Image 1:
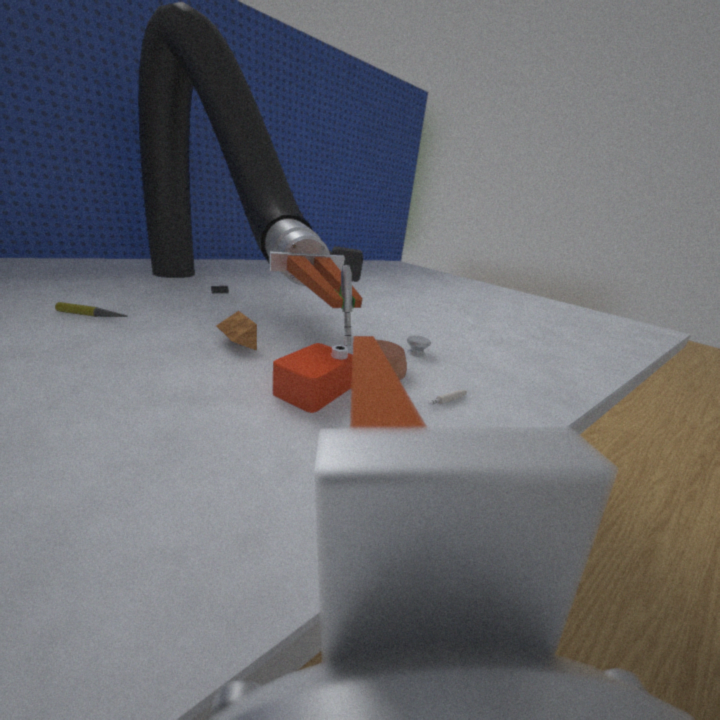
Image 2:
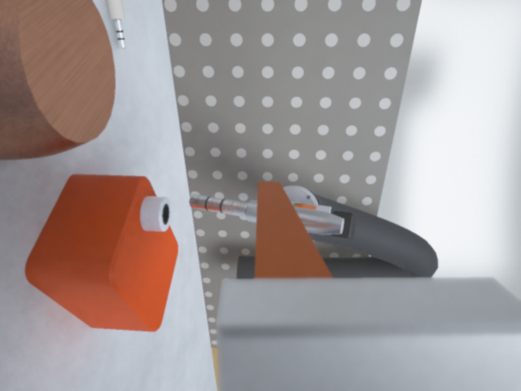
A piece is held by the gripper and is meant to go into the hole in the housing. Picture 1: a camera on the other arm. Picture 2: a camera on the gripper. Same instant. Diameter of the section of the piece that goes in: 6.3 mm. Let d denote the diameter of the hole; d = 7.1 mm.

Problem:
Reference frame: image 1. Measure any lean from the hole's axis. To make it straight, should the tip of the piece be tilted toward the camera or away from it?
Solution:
The tip should be tilted 17° away from the camera.
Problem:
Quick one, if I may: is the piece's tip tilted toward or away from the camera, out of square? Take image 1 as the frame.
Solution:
Toward
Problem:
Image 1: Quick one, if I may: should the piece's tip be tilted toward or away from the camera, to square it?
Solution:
Away
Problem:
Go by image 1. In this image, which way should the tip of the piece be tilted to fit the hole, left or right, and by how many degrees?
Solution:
Left, 8 degrees
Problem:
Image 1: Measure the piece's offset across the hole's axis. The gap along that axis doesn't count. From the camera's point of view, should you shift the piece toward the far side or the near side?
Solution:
The far side
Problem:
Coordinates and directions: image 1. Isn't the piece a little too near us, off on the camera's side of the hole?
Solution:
Yes
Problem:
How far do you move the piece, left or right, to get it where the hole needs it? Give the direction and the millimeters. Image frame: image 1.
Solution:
7 mm left
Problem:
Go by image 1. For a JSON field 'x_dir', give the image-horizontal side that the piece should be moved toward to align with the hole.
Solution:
left
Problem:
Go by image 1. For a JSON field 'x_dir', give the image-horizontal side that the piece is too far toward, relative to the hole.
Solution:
right
